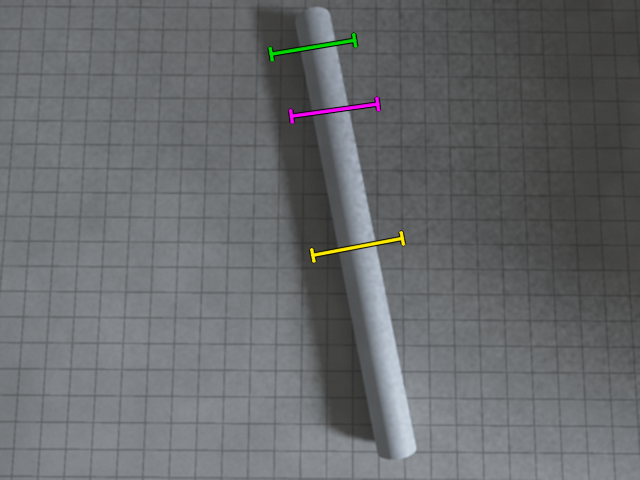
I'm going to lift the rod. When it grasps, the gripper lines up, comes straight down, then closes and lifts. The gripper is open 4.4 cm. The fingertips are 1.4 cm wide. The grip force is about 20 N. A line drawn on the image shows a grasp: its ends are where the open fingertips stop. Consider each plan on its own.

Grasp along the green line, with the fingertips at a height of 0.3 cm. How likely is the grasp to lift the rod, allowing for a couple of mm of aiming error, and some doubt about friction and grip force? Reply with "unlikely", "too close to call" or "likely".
likely

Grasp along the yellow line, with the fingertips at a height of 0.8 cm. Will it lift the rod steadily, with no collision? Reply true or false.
true
